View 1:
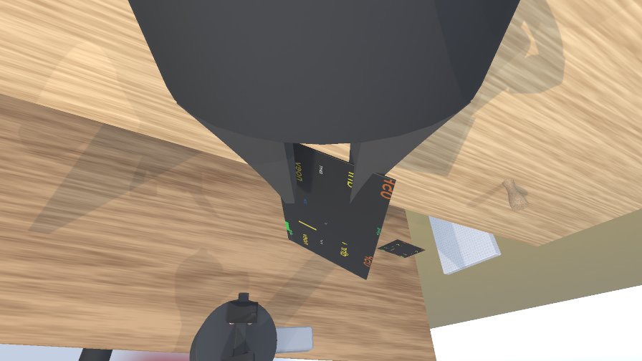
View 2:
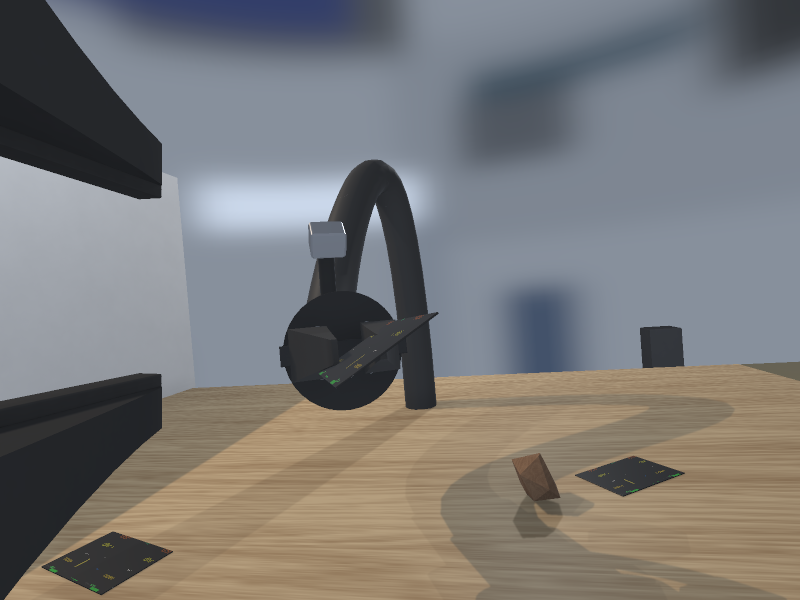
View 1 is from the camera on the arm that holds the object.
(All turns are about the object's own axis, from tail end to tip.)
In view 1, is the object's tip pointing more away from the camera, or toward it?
away

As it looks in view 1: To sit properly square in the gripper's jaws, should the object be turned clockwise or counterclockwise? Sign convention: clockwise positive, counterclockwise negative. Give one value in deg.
-29

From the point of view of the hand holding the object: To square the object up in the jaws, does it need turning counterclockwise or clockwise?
counterclockwise
